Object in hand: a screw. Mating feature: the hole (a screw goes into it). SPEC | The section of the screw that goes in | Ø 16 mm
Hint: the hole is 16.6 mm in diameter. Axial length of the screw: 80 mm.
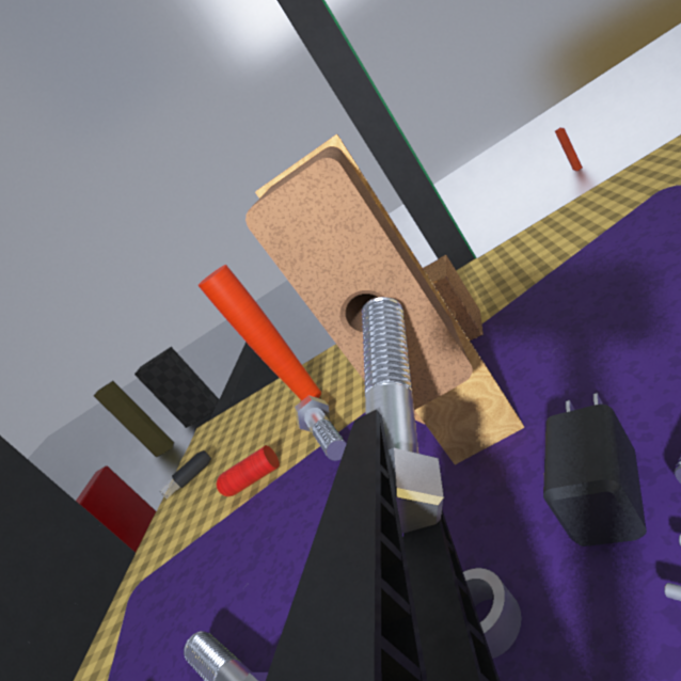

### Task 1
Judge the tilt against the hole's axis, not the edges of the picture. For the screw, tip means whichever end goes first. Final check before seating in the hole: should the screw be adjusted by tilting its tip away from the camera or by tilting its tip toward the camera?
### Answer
It should be adjusted by tilting its tip 24° away from the camera.
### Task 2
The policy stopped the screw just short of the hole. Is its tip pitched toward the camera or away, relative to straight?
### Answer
Its tip is pitched toward the camera.
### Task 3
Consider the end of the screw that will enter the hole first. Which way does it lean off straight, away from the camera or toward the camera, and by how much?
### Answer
Toward the camera, 24°
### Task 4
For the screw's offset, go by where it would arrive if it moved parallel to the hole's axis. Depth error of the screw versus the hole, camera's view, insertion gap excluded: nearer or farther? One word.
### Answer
nearer
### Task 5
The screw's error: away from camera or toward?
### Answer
Toward the camera.
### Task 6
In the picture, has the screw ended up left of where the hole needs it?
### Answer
No
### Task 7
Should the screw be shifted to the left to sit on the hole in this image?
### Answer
Yes
